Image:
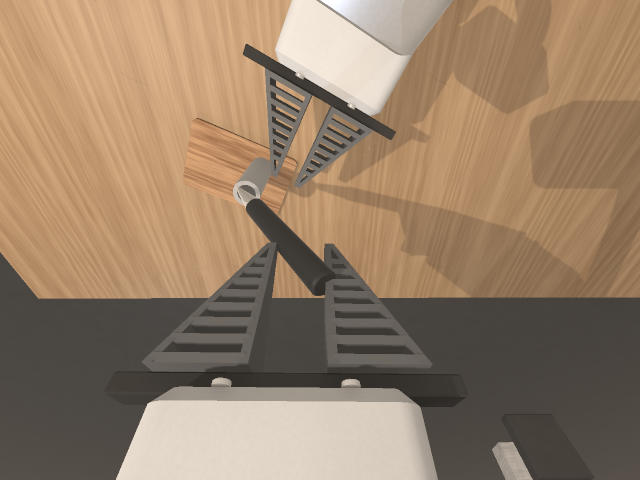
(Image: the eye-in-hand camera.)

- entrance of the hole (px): (246, 193)
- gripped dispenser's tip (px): (237, 187)
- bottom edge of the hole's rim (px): (247, 202)
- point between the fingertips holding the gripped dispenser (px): (300, 247)
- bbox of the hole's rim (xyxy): [237, 184, 255, 202]
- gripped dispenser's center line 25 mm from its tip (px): (248, 200)
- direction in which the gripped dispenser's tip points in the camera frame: [-0.52, -0.47, 0.72]
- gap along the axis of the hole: 2.1 mm
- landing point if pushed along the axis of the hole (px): (238, 186)

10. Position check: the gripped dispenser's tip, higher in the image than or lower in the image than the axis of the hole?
higher

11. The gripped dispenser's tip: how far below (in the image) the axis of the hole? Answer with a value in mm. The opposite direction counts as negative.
-5.5

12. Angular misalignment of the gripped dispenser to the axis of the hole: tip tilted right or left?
left

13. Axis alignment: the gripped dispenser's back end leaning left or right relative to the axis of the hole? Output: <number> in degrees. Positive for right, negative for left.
31

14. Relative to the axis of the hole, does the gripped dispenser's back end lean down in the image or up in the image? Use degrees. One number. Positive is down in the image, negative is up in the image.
0
